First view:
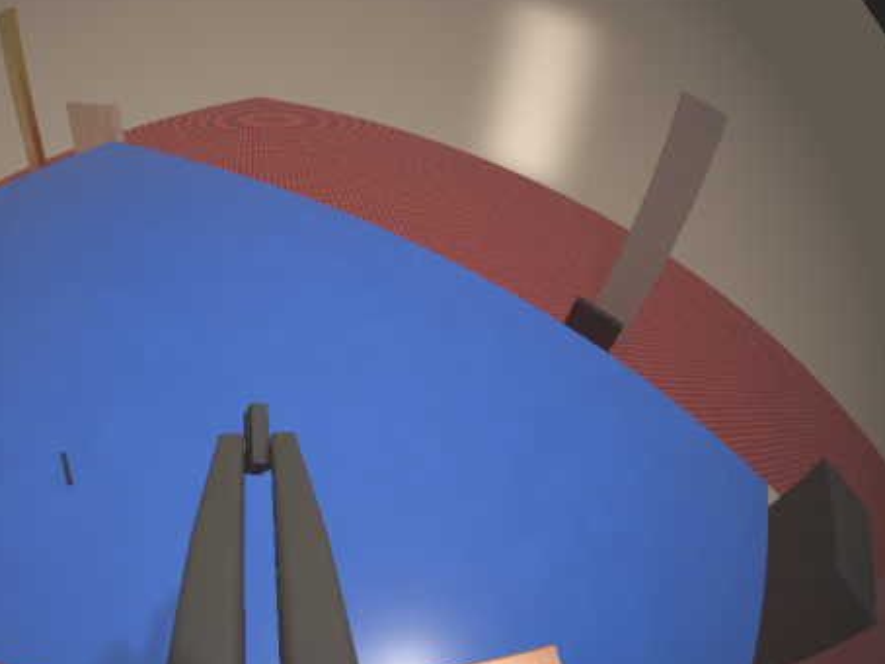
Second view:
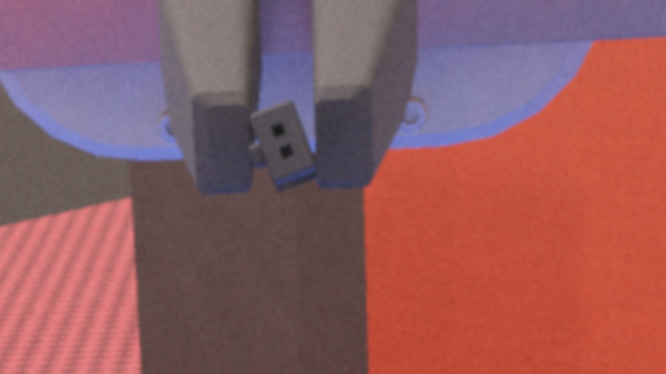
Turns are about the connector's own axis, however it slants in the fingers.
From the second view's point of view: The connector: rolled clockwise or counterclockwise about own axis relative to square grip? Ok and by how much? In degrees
19° counterclockwise

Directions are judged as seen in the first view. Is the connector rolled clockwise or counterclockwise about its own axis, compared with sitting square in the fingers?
Clockwise

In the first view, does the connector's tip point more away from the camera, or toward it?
Away
